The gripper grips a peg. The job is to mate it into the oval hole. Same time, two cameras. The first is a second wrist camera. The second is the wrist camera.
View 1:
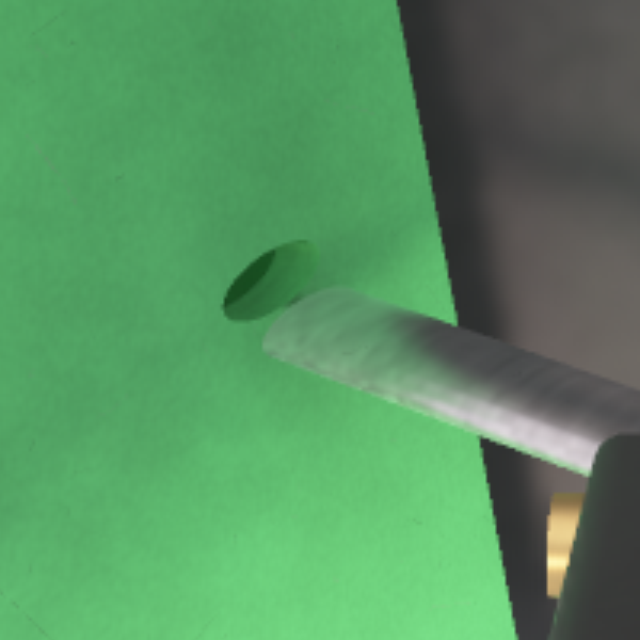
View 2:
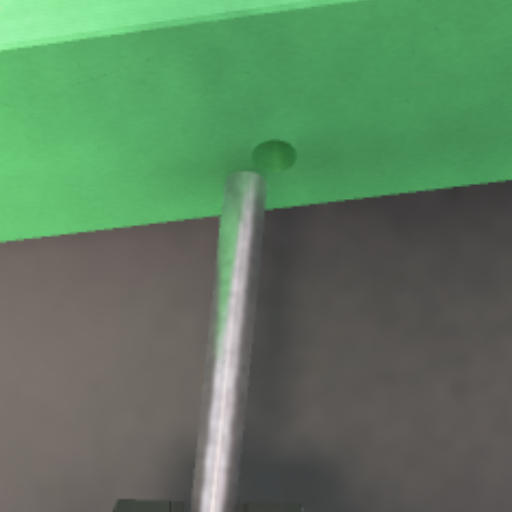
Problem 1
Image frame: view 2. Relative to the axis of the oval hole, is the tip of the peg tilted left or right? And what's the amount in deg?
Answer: 11° right

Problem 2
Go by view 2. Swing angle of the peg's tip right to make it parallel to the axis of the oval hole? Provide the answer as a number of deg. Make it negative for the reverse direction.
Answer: -11

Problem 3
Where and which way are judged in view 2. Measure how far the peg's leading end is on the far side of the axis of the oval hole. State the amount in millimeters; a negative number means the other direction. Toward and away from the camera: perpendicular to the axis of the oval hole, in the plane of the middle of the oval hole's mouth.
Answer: 0.5

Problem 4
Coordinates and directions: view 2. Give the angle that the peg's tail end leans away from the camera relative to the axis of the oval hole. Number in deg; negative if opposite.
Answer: 0

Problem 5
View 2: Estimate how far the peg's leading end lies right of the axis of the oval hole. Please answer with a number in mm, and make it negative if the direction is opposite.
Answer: -3.5

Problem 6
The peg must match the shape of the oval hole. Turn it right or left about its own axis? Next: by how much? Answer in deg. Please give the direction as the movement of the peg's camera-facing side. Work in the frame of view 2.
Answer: 6° left

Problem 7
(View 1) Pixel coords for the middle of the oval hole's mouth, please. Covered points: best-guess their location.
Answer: (272, 280)

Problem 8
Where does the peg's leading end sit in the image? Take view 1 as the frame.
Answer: (310, 321)

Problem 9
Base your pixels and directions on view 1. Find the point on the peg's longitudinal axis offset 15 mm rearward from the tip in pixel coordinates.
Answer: (457, 374)

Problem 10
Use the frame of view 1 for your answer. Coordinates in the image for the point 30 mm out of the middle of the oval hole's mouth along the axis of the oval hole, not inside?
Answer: (573, 321)

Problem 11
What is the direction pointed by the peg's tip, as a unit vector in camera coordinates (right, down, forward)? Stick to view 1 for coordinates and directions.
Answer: [-0.88, -0.26, 0.41]

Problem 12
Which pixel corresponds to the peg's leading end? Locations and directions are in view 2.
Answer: (245, 185)

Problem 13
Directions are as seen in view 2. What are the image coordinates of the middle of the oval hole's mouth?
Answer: (274, 156)

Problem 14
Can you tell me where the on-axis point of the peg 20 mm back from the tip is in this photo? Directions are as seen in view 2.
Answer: (228, 358)

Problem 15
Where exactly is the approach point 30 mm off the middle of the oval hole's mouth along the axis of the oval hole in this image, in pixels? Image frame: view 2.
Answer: (301, 418)

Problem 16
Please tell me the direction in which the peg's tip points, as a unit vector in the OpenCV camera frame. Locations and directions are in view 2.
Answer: [0.10, -0.99, 0.14]

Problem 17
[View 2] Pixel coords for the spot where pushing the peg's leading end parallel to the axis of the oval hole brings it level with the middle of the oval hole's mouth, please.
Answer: (243, 161)

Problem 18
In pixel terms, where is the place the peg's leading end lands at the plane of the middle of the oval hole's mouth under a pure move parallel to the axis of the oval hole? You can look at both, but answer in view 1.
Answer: (284, 317)
